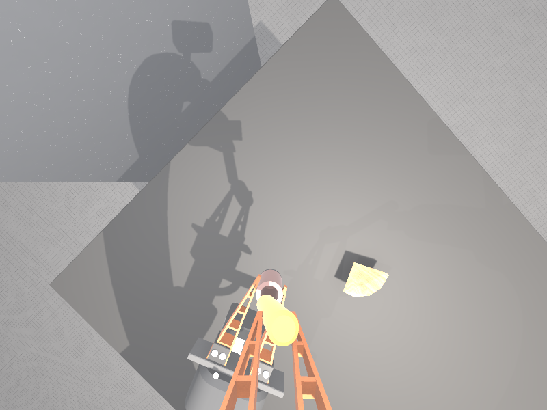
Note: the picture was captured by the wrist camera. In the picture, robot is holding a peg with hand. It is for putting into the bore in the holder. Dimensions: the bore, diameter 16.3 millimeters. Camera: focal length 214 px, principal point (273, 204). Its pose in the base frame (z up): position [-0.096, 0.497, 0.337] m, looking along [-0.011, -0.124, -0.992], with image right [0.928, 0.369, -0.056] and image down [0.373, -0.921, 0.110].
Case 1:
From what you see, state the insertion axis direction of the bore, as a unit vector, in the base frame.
[0.00, -0.12, -0.99]
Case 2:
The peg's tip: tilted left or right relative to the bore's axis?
Left
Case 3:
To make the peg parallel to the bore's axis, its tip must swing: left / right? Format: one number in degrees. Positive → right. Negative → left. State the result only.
7
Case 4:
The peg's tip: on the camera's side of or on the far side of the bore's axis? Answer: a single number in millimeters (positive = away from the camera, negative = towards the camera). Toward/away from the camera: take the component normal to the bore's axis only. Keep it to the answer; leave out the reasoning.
1.6
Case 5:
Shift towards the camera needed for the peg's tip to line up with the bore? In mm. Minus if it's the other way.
1.6
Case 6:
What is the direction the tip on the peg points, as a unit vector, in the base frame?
[-0.02, -0.44, -0.90]
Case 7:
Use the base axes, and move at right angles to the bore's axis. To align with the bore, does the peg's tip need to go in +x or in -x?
+x
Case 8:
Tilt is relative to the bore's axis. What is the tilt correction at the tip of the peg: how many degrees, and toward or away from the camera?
18° toward the camera
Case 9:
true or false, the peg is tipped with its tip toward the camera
false
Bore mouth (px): (269, 294)
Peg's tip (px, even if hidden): (265, 304)
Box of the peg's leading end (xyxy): [259, 296, 272, 311]
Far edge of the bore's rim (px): (268, 303)
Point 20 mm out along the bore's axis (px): (268, 305)
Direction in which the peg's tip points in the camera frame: [-0.13, 0.30, 0.94]
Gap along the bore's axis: 15.5 mm
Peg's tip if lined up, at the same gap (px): (268, 302)
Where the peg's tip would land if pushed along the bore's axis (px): (266, 296)
